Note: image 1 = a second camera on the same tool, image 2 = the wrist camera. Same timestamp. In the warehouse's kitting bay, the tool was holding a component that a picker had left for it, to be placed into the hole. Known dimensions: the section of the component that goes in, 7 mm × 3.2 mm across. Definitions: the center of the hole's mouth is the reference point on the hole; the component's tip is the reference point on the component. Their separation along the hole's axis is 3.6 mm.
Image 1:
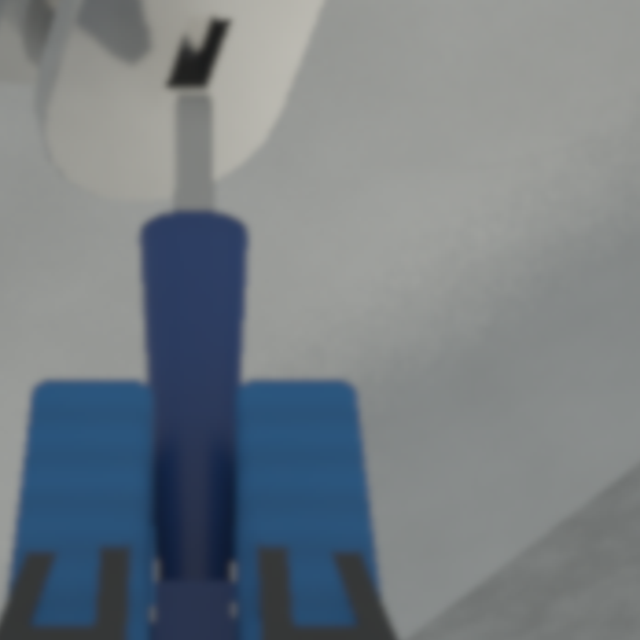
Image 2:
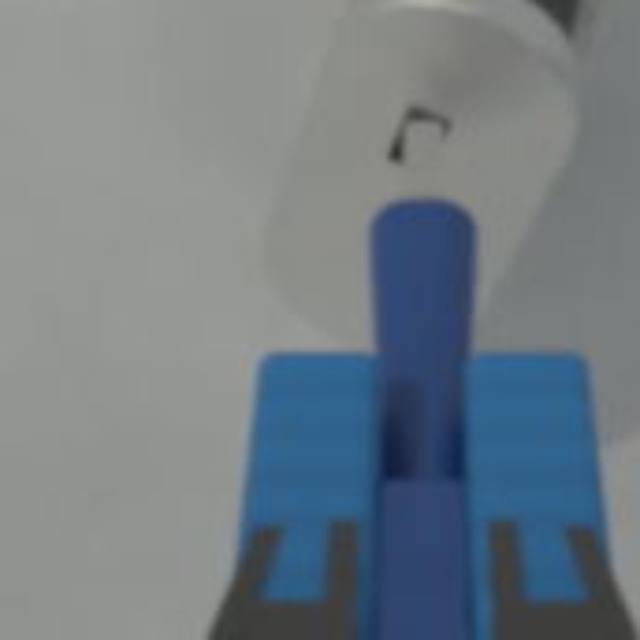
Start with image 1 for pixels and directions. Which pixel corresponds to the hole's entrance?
(198, 53)
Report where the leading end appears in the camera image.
(194, 114)
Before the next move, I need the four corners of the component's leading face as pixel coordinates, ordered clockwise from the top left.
(178, 93), (209, 93), (209, 135), (179, 135)
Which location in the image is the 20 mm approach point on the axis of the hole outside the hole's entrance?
(269, 248)
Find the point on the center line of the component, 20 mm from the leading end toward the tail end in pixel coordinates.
(194, 363)
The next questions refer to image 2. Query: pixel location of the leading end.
(423, 150)
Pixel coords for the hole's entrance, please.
(418, 140)
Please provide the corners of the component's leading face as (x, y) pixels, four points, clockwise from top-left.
(408, 122), (438, 122), (438, 179), (408, 179)
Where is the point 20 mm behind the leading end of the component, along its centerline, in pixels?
(423, 345)
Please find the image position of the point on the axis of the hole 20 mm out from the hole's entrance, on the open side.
(351, 348)
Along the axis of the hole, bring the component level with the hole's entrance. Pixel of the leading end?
(433, 118)
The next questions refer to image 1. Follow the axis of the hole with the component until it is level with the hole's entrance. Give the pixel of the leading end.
(183, 83)
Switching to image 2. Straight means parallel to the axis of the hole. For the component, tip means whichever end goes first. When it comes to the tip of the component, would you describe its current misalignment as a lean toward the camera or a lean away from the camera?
Away
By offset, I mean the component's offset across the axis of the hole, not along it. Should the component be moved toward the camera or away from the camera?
away from the camera
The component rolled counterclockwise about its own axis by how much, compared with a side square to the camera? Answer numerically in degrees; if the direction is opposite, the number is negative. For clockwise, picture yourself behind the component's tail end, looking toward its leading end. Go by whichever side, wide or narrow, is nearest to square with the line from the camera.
0
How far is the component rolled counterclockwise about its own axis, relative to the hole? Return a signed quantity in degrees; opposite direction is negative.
+18
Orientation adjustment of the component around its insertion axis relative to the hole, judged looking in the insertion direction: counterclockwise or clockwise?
clockwise
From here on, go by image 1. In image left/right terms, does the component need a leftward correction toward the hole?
No
